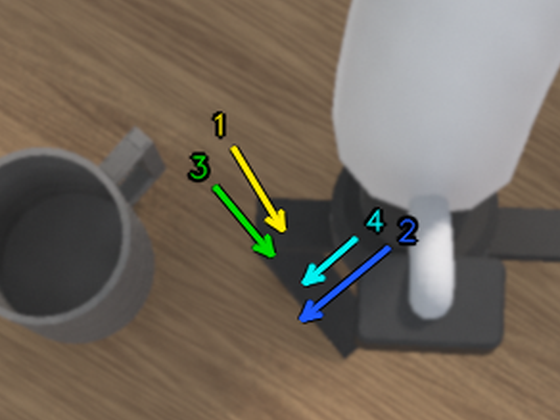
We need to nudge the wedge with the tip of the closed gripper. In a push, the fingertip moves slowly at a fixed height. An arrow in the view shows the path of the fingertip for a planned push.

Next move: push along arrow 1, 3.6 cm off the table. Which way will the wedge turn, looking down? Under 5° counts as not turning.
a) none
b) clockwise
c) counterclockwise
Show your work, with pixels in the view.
The push goes from (234, 148) to (282, 229).
In the view, it goes mostly down.
The center of mass is at (304, 272). Projected to the push's height, it's at (304, 265).
The push's line passes through the center of mass.
Pushing down, through the center of mass, slides it with almost no turn.
Answer: a
